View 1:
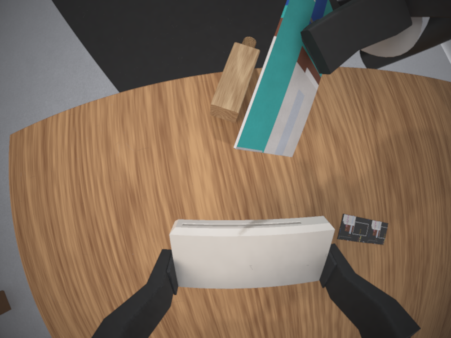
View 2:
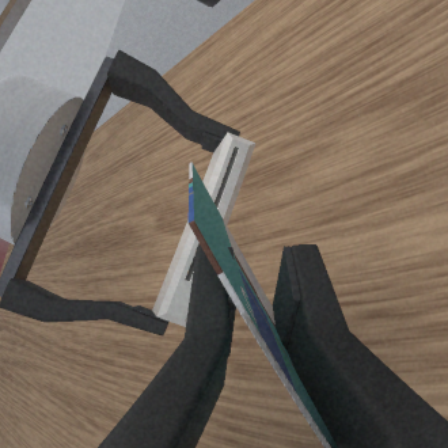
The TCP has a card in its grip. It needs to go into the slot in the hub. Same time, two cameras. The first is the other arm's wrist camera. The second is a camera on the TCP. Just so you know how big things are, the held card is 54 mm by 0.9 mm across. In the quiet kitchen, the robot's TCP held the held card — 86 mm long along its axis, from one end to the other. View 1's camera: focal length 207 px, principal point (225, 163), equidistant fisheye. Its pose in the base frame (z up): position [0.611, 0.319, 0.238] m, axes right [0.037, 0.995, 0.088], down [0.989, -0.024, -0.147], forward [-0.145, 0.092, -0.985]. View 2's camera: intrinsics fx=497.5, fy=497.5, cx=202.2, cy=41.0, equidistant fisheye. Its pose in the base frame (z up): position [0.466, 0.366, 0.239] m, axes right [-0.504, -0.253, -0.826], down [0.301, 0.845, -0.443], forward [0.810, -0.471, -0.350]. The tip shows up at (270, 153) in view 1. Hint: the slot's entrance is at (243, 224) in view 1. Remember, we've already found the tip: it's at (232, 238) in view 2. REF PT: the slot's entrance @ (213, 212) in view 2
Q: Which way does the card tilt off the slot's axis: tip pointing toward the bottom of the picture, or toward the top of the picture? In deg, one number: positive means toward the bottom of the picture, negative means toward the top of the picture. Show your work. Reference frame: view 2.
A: Tip at (232, 238)
50 mm back along its center line: (252, 294)
If it were straight, that would be at (279, 220)
The difference has a component of 72.7 px toward the bottom of the picture
At about 4.63 px/mm, that's 72.7 / 4.63 = 15.7 mm
Its rear end leans asin(15.7 / 50) = 18° that way, so its tip points toward the top of the picture
=> -18

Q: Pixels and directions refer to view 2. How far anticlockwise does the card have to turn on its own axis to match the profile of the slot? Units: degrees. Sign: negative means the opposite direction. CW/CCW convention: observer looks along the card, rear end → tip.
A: -50

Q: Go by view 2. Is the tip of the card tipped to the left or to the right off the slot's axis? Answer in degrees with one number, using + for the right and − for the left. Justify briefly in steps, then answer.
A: Tip at (232, 238)
50 mm back along its center line: (252, 294)
If it were straight, that would be at (279, 220)
The difference has a component of 25.7 px to the left
At about 4.61 px/mm, that's 25.7 / 4.61 = 5.6 mm
Its rear end leans asin(5.6 / 50) = 6° that way, so its tip points to the right
=> 6

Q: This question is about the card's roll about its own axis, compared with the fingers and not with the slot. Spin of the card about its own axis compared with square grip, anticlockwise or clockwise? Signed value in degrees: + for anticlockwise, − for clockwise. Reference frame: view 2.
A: 29

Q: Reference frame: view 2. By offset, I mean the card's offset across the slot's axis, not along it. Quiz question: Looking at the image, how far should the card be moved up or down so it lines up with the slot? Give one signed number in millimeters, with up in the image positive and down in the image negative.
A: +12.3 mm

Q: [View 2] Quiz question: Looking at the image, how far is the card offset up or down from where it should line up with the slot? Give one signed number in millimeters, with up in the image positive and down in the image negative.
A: -12.3 mm
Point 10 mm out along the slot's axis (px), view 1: (243, 205)
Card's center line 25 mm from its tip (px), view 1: (291, 99)
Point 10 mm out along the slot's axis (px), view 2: (218, 208)
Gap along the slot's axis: 31.4 mm
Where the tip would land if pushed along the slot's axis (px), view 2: (215, 244)
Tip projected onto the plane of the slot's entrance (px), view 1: (266, 219)
